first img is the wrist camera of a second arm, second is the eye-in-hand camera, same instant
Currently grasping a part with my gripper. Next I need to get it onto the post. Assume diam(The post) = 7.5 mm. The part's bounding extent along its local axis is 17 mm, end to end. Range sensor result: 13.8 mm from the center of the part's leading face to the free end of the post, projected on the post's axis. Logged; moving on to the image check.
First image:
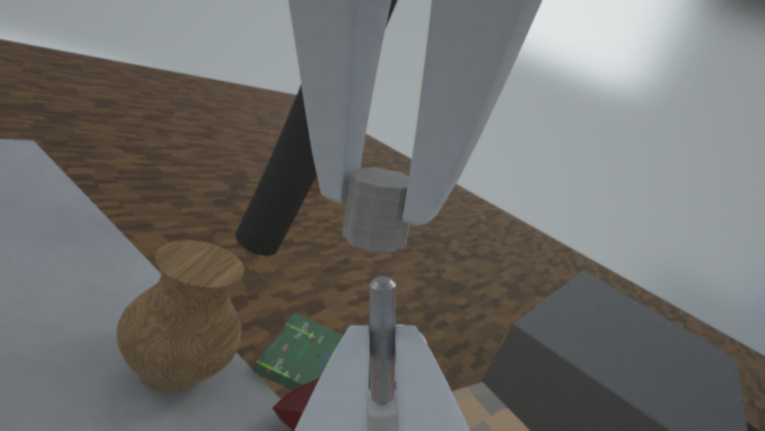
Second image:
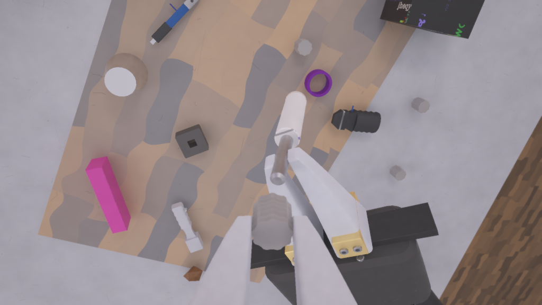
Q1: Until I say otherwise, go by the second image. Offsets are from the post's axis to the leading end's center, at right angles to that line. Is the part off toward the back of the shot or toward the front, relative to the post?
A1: Toward the back
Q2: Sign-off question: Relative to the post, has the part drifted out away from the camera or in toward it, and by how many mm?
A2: Out away from the camera, 4.6 mm
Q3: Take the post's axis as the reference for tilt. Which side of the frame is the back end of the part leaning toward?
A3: Right
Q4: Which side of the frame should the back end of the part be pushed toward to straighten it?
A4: Left
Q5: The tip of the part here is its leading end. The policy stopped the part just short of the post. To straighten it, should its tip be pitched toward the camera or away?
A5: Its tip should be pitched toward the camera.
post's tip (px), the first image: [382, 279]
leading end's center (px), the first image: [374, 238]
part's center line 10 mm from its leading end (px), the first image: [379, 203]
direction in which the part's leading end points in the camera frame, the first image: [-0.14, 0.93, 0.35]
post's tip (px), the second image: [277, 180]
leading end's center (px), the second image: [272, 207]
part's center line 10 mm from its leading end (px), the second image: [272, 223]
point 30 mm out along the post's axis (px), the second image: [266, 225]
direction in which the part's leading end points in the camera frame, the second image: [0.00, -0.52, 0.85]
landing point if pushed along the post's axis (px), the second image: [276, 188]
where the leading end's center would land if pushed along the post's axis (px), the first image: [374, 286]
